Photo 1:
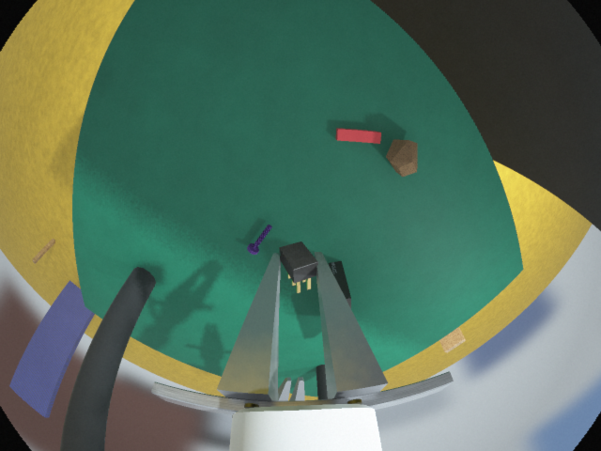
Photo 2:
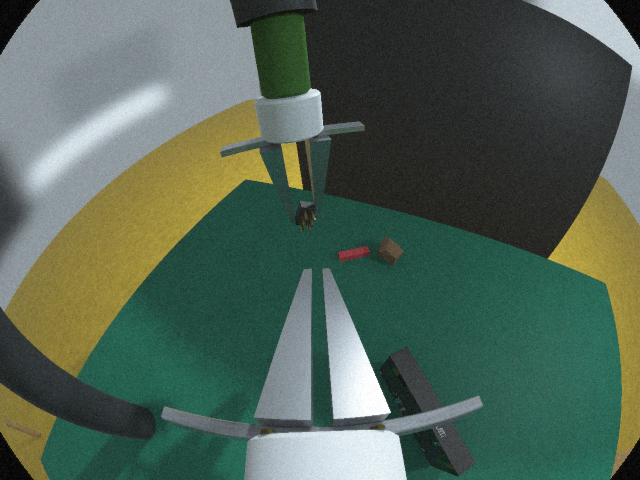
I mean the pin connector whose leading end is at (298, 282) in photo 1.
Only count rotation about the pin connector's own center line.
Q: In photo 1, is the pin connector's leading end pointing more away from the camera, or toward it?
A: away
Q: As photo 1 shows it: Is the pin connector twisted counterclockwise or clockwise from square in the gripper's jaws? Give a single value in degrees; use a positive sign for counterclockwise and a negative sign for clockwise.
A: +23
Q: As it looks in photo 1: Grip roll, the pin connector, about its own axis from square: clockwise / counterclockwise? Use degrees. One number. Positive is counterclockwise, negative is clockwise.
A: +23
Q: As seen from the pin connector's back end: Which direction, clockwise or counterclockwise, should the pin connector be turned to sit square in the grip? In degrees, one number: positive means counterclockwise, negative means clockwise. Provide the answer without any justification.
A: -23
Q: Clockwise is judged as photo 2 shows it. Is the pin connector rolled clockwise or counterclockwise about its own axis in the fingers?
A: clockwise
